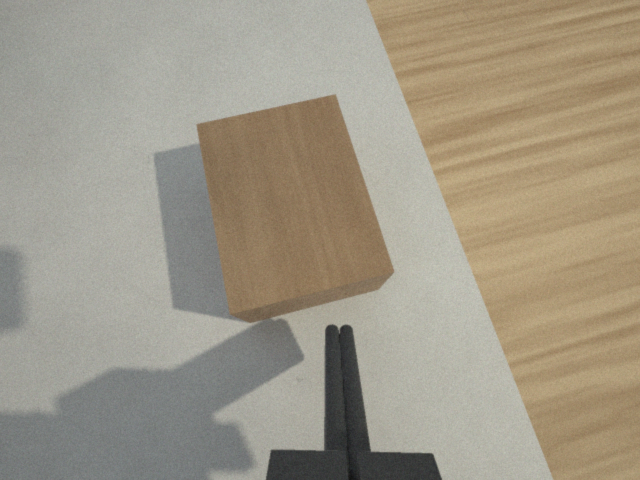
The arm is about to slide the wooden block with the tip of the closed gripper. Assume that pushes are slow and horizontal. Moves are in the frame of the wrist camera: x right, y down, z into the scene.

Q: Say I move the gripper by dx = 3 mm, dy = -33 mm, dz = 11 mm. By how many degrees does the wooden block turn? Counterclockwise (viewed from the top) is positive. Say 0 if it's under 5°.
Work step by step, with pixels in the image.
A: The push goes from (338, 345) to (344, 256).
In the image, it goes mostly up.
The center of mass is at (292, 211). Projected to the push's height, it's at (291, 206).
The push's line passes right of the center of mass.
Pushing up, right of the center of mass, turns it counterclockwise.
Answer: 14

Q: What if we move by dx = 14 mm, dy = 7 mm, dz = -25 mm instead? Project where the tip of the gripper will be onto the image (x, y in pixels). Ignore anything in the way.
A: (387, 392)
